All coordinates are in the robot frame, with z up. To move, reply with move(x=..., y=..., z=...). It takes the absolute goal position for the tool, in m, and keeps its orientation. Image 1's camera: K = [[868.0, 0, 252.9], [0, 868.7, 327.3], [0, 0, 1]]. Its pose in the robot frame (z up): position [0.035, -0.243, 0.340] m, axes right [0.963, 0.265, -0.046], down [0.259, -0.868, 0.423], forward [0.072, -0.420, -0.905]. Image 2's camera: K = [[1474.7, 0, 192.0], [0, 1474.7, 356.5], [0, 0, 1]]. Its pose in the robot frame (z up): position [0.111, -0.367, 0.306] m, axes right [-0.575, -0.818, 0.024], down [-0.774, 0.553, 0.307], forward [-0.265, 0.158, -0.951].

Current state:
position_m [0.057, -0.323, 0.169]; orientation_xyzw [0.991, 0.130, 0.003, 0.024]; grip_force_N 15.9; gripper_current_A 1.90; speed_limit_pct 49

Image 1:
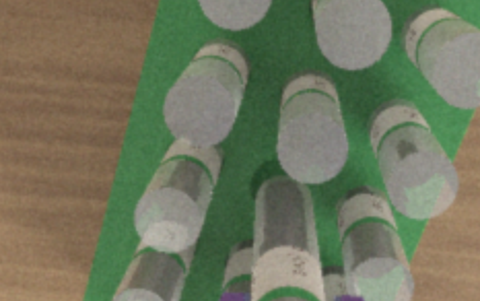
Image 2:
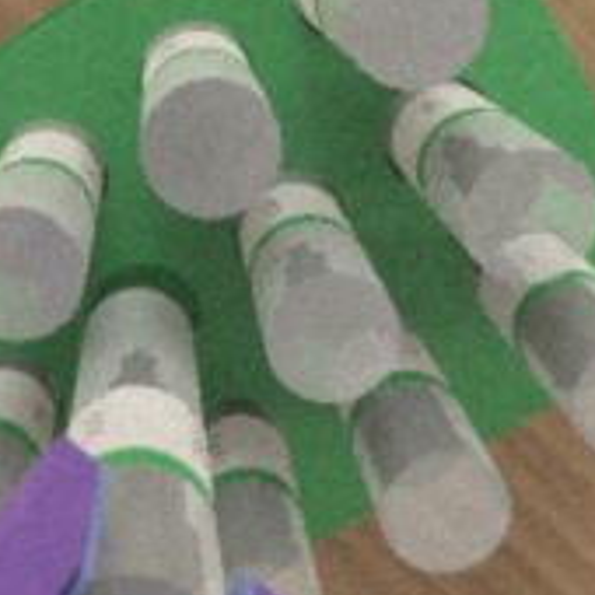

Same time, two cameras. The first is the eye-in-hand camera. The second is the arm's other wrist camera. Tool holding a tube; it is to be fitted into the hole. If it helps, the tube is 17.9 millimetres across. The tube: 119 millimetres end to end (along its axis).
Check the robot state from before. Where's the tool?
[0.057, -0.323, 0.169]
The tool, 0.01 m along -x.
move(x=0.047, y=-0.323, z=0.169)
